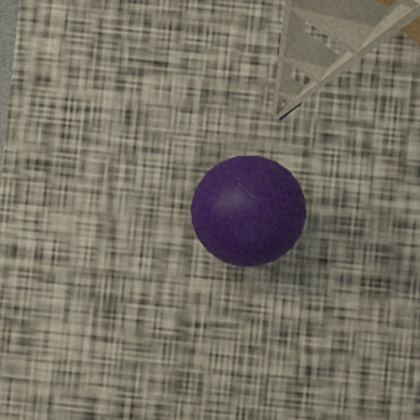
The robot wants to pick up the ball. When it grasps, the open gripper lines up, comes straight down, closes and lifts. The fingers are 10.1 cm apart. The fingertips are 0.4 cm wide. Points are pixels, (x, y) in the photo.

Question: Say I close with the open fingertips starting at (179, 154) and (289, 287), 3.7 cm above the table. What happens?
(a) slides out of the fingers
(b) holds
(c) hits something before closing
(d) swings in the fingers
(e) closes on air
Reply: b
